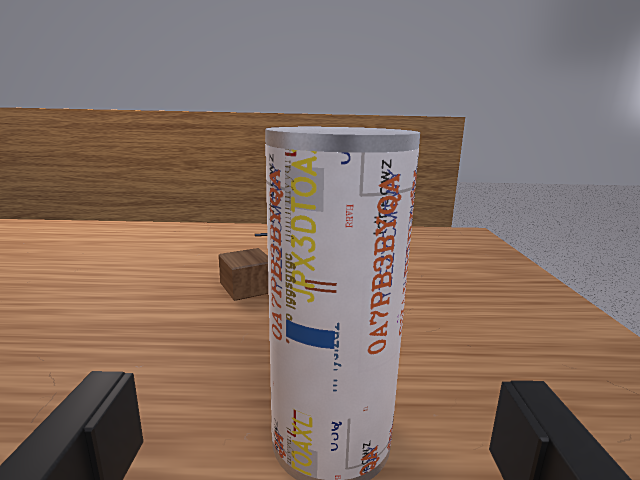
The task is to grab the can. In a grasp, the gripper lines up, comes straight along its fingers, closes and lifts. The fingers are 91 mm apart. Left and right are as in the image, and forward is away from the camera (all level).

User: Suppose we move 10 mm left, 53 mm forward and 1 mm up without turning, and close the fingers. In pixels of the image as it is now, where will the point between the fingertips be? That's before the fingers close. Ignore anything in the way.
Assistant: (292, 310)

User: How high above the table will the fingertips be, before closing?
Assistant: 68 mm

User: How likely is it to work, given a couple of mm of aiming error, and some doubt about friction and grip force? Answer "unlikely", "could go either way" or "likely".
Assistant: could go either way

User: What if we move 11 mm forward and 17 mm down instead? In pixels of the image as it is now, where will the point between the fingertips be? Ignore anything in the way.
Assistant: (316, 433)

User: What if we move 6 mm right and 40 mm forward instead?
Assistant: (335, 330)
